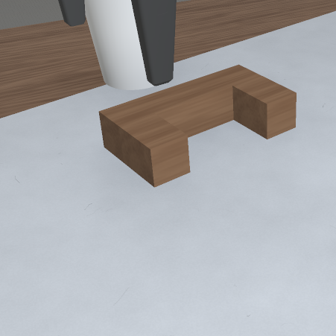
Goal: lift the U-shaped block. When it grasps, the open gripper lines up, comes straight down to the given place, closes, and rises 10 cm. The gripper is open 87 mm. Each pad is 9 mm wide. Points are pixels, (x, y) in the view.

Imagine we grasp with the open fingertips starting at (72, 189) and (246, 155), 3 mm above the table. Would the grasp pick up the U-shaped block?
Yes.
